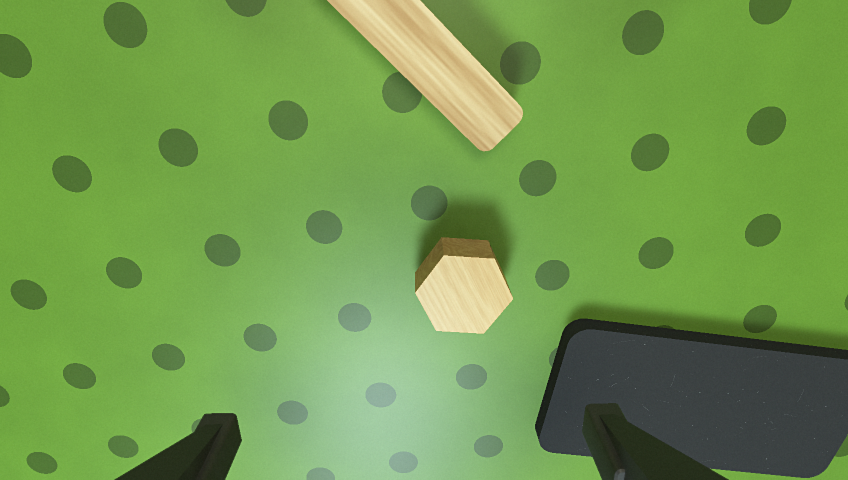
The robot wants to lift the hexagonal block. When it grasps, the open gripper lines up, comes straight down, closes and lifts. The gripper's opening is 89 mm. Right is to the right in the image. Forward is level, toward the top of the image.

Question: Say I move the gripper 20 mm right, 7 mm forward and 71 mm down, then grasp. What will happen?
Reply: The fingers miss it, and close on air.

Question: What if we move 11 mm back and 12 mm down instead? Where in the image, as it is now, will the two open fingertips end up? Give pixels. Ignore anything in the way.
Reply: (258, 427) and (565, 419)

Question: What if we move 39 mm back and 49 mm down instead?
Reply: (296, 411) and (530, 405)

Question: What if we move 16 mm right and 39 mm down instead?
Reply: (327, 340) and (595, 334)
